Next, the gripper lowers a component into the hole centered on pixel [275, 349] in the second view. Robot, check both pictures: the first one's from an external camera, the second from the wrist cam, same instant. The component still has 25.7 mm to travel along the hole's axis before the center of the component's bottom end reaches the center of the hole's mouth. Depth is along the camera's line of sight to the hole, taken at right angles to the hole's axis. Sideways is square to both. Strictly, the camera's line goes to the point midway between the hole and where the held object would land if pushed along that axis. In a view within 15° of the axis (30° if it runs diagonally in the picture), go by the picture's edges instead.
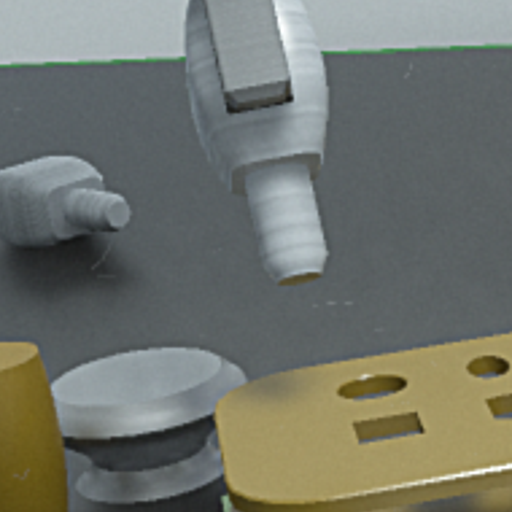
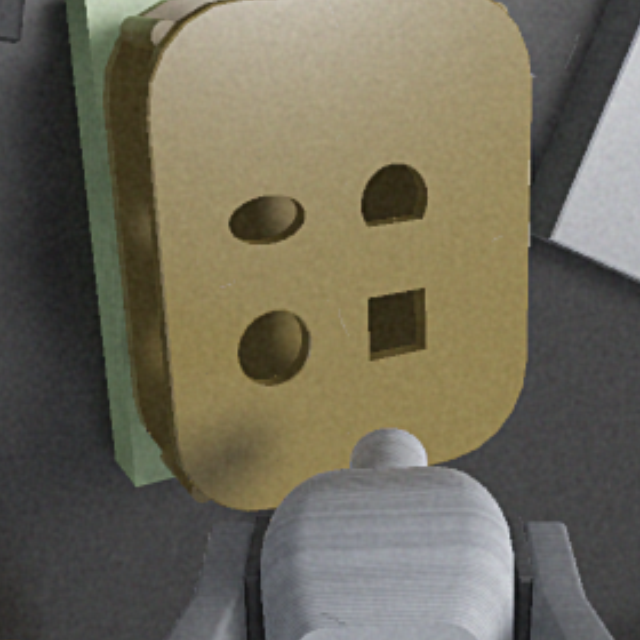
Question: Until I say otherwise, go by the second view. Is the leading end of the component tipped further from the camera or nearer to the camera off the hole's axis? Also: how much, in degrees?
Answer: 21° further

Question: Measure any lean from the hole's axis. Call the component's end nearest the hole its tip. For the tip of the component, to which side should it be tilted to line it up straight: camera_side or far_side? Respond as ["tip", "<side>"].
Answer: ["tip", "camera_side"]

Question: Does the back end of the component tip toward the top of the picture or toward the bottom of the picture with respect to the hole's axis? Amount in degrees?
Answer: 22° down

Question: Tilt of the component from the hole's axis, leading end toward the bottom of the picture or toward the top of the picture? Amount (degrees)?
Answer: 22° up

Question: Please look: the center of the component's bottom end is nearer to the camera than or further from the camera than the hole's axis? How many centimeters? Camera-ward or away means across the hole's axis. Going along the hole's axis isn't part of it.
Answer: 1.31 cm further

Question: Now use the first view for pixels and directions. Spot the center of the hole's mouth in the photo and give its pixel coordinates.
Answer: (372, 386)

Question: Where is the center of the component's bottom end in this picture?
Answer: (299, 279)

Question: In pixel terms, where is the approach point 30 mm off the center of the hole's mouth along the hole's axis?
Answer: (350, 237)

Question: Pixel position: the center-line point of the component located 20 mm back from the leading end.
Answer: (276, 177)

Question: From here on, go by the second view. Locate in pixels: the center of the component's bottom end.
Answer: (388, 451)

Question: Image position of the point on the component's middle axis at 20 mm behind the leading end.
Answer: (388, 516)

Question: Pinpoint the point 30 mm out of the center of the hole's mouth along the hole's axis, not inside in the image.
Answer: (356, 406)

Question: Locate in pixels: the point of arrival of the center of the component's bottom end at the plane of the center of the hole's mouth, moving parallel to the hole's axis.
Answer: (317, 398)

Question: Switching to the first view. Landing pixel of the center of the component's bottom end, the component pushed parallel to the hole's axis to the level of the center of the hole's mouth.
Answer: (319, 408)
